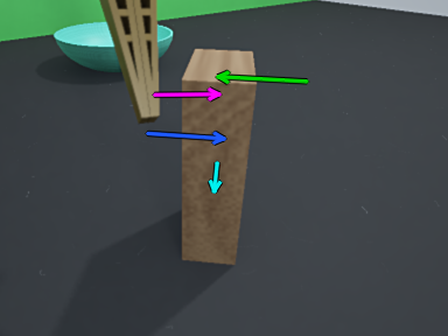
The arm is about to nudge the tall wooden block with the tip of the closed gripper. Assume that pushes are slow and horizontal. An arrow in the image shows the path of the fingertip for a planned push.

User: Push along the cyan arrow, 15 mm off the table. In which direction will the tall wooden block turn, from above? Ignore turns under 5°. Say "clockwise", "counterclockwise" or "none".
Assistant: none
